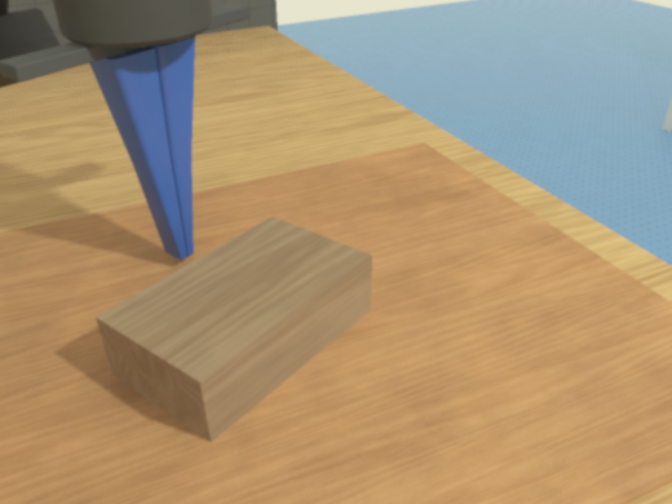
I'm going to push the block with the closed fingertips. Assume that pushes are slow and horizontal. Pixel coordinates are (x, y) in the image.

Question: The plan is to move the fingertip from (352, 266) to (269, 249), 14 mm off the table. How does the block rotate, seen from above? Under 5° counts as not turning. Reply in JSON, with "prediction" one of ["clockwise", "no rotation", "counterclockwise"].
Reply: {"prediction": "counterclockwise"}
